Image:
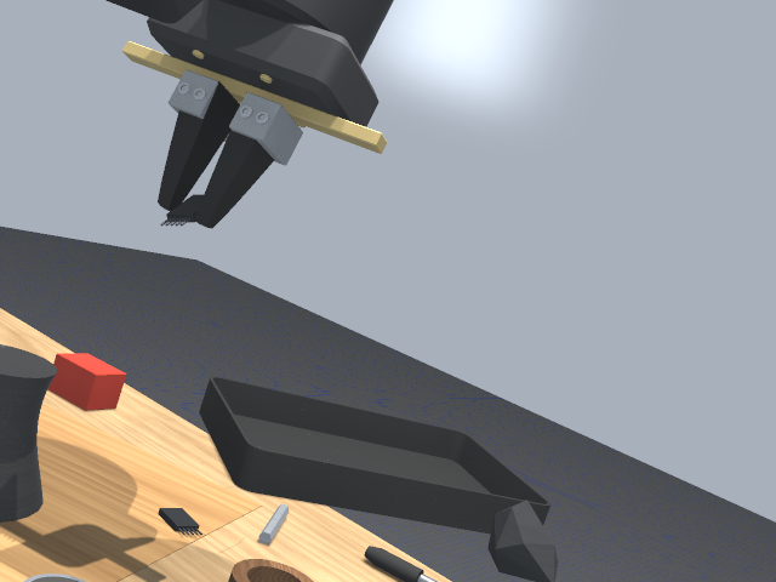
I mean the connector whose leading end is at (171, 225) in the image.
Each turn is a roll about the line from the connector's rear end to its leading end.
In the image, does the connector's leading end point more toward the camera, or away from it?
Toward
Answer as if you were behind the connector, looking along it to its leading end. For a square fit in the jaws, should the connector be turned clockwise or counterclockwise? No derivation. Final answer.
Counterclockwise
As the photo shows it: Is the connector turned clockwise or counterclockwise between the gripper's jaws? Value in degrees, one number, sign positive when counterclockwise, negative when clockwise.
20
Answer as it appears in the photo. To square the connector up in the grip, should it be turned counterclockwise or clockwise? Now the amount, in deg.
20° clockwise
